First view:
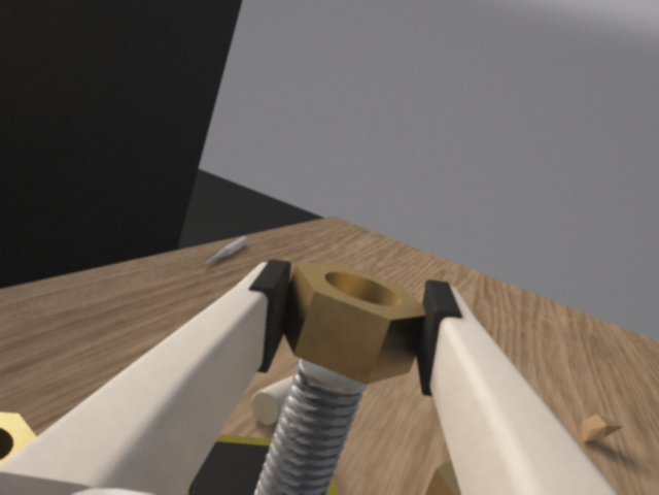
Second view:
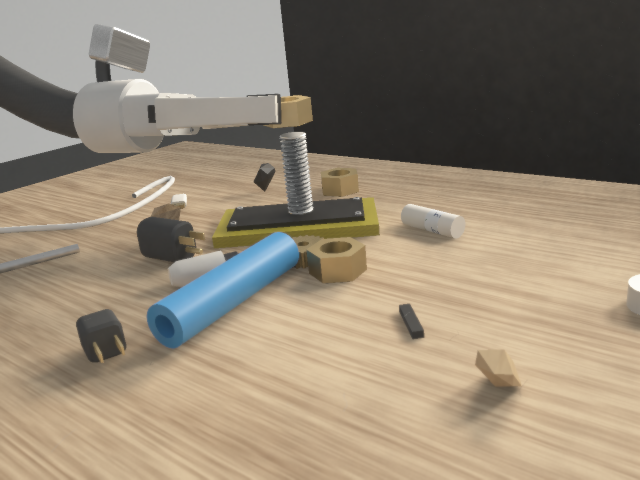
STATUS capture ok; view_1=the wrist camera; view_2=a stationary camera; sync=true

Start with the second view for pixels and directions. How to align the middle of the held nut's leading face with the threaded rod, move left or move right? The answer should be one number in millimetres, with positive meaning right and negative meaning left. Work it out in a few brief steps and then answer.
Lower end at [287, 123], threaded rod at [292, 134]
Gap along the axis ≈ 10.1 mm
Pushed straight on, it lands at [288, 134]
Its miss has a component of 3.6 px left
Scale that way ≈ 1.13 px/mm
Offset = 3.6 / 1.13 = 3.2 mm
So: 3.2
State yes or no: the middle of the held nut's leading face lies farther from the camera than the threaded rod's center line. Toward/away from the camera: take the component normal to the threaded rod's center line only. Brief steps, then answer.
The second view: lower end at [287, 123], threaded rod at [292, 134]
The first view: lower end at [342, 347], threaded rod at [333, 370]
Let g be the gap along the axis, d the offset away from the second view's camera, and s the offset to the right in the second view
s ≈ -3.2 mm
In the second view it looks 10.3 mm out along the axis: 0.98 g + 0.19 d = 10.3
In the first view it looks 0.2 mm across the axis (right is positive): -0.85 d - 0.52 s = 0.2
Solving: g = 10.2 mm, d = 1.7 mm
So: yes
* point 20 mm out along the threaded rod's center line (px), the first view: [352, 315]
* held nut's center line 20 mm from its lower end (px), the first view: [362, 289]
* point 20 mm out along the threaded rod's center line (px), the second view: [290, 111]
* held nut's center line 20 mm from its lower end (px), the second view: [285, 100]
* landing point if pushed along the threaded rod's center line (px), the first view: [332, 375]
